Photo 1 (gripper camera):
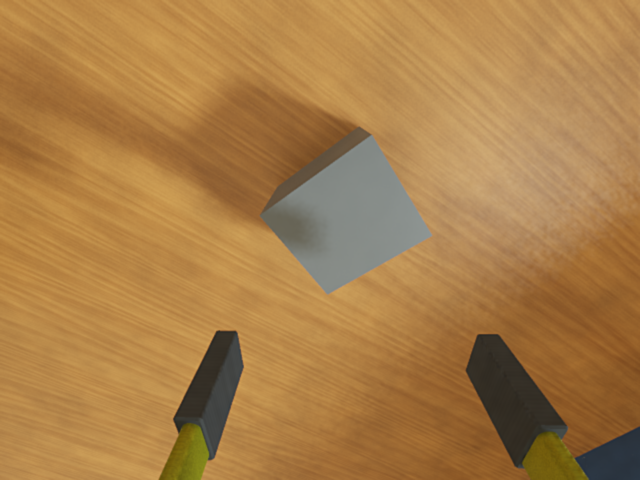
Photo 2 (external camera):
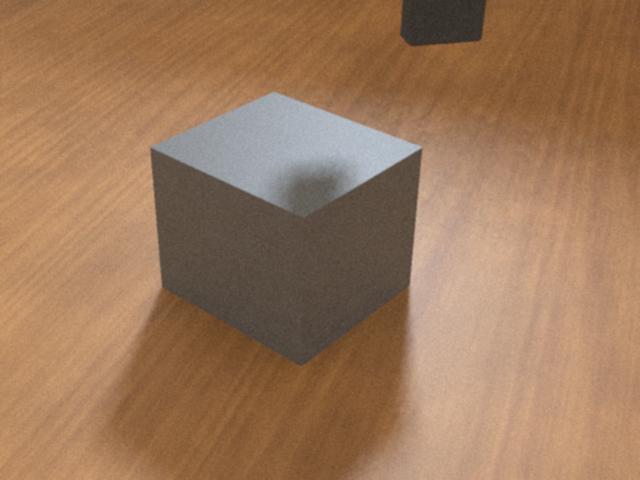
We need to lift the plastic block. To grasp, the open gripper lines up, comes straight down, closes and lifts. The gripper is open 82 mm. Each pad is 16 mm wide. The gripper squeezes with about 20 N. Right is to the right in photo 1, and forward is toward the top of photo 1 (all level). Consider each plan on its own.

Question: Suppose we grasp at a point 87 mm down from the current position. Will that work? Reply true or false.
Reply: false

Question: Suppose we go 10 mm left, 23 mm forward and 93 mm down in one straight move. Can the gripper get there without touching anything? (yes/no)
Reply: no

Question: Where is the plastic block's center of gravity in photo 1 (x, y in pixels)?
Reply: (343, 207)

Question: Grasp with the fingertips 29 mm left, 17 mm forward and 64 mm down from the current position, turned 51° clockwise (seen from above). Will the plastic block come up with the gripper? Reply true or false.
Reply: true

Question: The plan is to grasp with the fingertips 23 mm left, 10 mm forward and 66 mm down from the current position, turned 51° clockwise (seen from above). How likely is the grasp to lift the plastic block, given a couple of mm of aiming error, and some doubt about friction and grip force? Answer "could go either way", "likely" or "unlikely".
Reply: likely

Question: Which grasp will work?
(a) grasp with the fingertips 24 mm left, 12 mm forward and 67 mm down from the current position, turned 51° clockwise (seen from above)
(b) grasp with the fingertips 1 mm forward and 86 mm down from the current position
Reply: (a)
